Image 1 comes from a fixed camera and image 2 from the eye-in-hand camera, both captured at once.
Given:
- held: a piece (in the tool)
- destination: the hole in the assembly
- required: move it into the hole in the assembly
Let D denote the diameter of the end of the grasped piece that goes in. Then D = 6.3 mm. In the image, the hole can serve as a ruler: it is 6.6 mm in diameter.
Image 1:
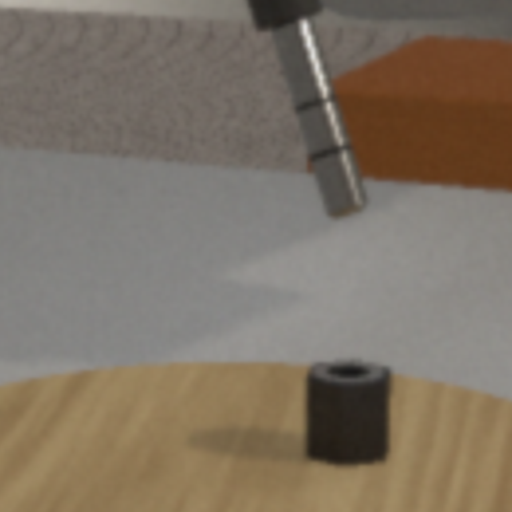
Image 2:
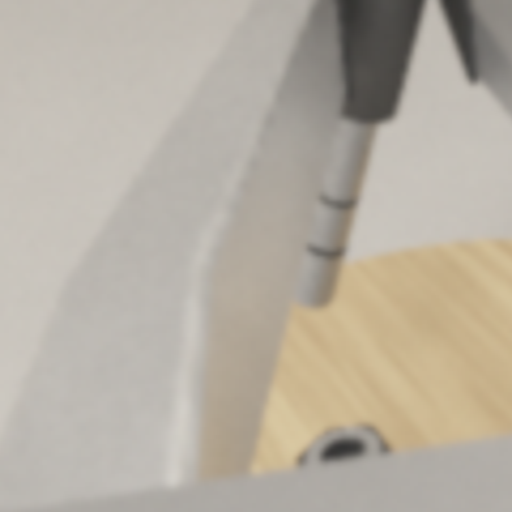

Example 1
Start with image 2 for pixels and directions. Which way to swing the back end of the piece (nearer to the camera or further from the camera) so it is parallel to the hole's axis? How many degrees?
further, 10°
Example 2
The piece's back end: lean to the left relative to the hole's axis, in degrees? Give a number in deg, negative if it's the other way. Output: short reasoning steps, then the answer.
Bottom at (309, 299)
30 mm back along its center line: (358, 103)
If it were straight, that would be at (264, 92)
The difference has a component of 88.8 px to the right
At about 7.9 px/mm, that's 88.8 / 7.9 = 11.2 mm
Its back end leans asin(11.2 / 30) = 22° that way, so its bottom points to the left
Final answer: -22
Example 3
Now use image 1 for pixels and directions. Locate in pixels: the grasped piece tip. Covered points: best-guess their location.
(349, 215)
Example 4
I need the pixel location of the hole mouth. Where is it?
(348, 371)
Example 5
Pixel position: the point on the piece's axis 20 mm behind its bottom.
(309, 85)
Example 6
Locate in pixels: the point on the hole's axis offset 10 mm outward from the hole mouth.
(349, 307)
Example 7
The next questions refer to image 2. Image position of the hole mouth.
(343, 452)
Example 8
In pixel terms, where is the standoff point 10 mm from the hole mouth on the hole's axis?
(329, 389)
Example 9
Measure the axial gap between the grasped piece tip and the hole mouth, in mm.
24.0 mm
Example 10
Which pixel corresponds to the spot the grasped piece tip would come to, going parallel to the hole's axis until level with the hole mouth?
(343, 452)
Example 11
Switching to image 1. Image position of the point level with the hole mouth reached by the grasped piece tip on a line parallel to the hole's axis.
(347, 371)
